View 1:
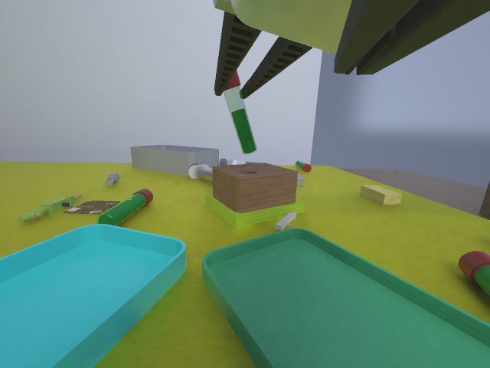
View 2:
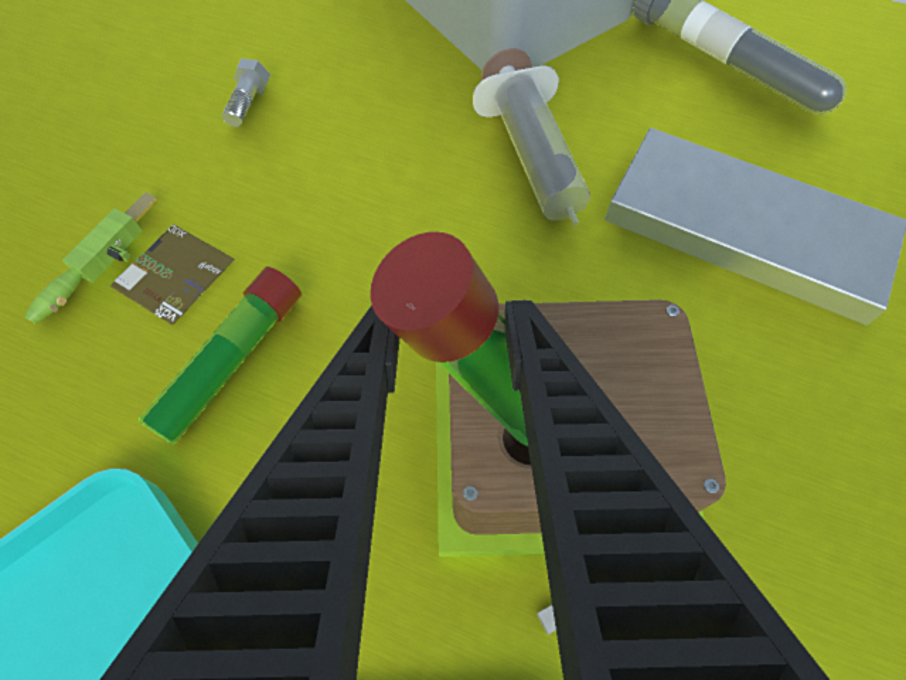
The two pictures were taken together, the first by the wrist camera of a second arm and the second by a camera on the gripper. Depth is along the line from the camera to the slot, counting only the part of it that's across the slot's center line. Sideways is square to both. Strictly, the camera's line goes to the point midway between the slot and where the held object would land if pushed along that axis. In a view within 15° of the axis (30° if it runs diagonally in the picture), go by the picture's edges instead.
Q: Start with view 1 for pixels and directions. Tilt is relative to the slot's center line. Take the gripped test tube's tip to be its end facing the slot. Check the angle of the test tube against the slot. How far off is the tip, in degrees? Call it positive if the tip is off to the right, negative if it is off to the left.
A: +18°
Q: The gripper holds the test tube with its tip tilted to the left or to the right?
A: The tip is tilted to the right.
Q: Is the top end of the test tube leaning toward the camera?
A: Yes
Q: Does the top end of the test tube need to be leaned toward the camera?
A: No
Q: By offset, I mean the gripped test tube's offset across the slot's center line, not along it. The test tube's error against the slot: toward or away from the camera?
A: Toward
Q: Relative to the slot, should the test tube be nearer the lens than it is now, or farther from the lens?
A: Farther
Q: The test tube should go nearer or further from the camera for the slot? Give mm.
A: Further, 1.9 mm.
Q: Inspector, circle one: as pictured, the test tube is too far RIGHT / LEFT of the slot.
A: Right
